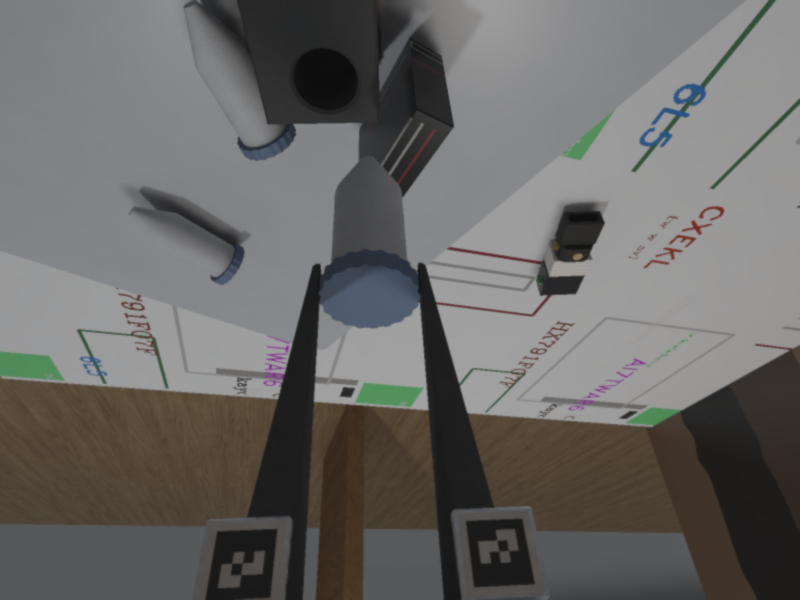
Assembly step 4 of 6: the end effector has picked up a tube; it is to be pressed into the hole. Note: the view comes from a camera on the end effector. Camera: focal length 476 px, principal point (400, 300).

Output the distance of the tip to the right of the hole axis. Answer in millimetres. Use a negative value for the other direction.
+19.1

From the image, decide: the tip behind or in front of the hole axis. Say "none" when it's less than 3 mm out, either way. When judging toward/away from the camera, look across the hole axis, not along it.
Behind

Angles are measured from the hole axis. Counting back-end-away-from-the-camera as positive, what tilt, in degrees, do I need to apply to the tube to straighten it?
2.5 degrees
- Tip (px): (368, 161)
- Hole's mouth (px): (325, 82)
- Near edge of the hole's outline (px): (326, 50)
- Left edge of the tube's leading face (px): (360, 161)
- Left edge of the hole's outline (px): (293, 79)
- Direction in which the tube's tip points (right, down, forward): [-0.05, -0.78, 0.62]
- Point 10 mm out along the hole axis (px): (324, 95)
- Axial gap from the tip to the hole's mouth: 25.7 mm
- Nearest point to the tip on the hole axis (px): (322, 118)
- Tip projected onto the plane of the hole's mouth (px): (368, 125)
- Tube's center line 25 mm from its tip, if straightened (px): (368, 202)
